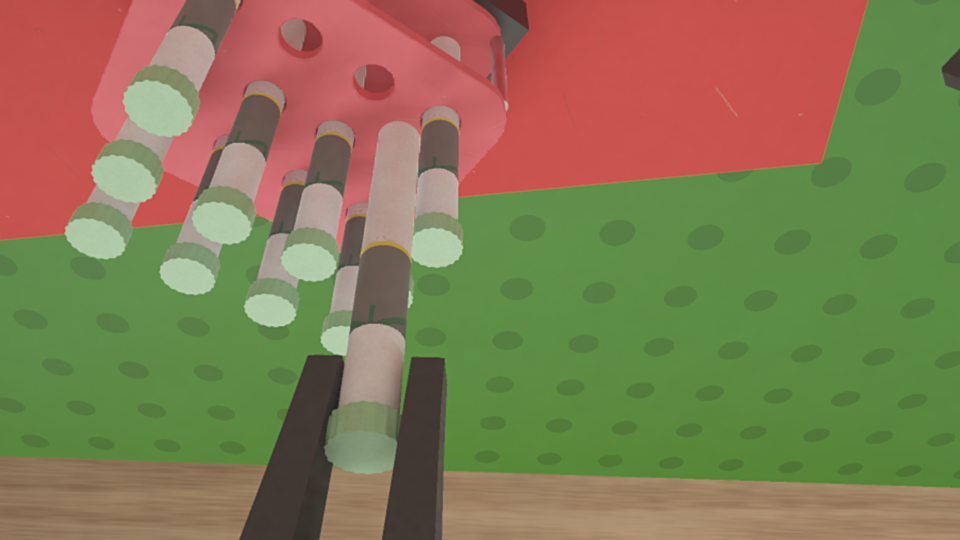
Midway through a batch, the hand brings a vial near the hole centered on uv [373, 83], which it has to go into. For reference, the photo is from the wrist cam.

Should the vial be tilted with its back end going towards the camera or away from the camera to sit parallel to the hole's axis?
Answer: away
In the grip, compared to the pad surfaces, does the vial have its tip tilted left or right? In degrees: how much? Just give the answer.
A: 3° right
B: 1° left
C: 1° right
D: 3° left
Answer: D
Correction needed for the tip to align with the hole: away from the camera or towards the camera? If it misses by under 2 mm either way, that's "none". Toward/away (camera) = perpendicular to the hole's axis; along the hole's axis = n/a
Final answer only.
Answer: none
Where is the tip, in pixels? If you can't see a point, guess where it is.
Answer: [399, 137]
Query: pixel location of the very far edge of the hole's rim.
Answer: [371, 101]
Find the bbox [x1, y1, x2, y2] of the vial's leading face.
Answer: [380, 121, 418, 152]
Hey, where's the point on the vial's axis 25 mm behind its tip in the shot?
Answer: [393, 192]
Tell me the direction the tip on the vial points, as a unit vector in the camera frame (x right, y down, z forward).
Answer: [-0.01, -0.70, 0.71]
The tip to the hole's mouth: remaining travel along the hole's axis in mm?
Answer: 24 mm
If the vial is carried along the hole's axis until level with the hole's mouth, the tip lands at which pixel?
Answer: [404, 90]
